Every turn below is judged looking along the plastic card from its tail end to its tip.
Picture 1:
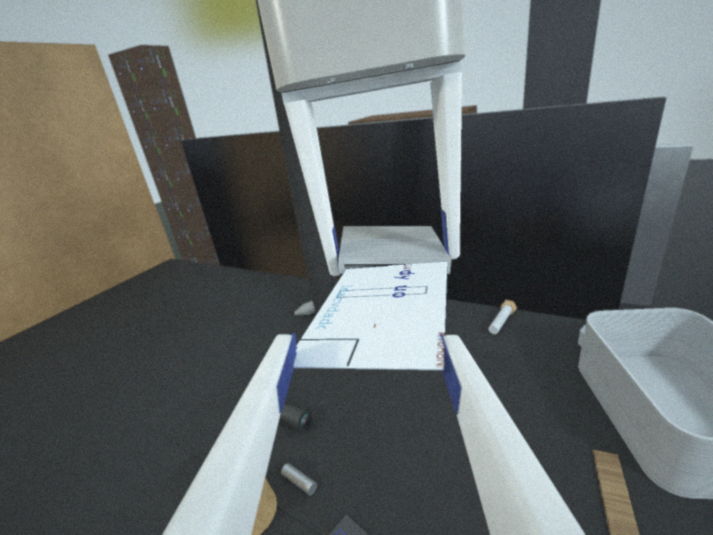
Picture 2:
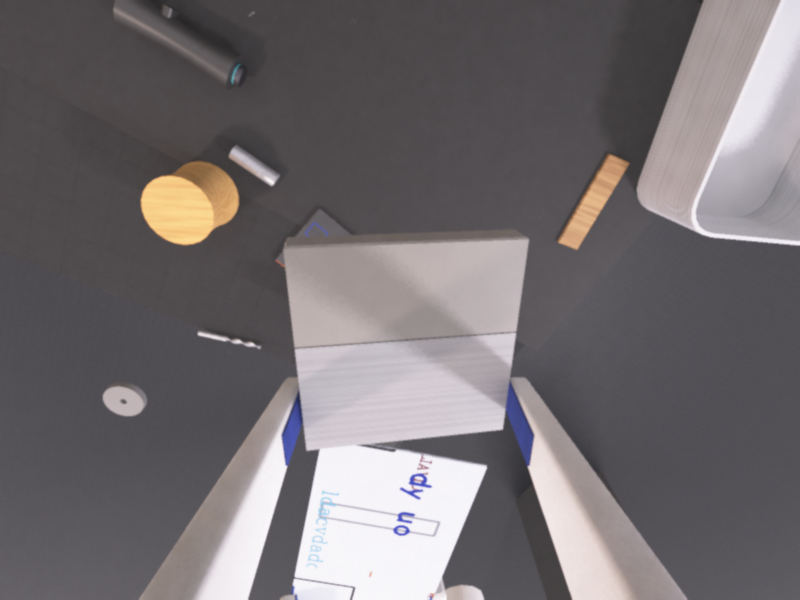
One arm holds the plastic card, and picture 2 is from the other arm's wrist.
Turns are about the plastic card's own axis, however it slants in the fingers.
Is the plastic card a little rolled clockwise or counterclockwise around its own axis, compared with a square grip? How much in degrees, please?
Counterclockwise, 10 degrees

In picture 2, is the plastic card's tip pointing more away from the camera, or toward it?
Toward

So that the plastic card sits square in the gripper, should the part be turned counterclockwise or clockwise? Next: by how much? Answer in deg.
Clockwise, 10 degrees
